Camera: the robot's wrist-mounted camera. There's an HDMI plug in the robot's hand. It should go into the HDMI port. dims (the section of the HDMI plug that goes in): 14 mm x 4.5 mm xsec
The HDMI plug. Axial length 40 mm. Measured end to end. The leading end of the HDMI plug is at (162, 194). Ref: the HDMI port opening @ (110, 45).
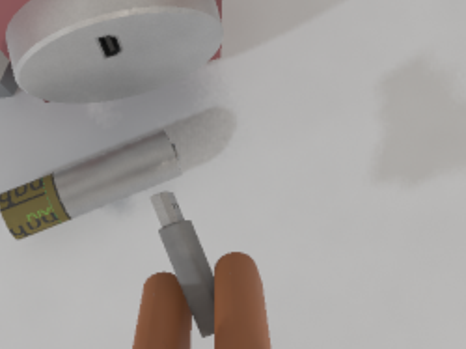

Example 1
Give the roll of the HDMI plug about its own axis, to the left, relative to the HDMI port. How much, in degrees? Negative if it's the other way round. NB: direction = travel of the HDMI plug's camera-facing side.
+9

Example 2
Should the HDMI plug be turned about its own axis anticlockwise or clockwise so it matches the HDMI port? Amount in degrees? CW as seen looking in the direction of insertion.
9 degrees clockwise
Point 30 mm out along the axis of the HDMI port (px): (135, 144)
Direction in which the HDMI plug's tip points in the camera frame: [-0.38, -0.92, 0.07]

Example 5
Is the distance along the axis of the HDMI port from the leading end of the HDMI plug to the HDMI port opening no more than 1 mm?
No
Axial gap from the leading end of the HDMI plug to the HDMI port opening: 46 mm
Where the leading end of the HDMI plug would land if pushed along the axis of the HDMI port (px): (123, 42)
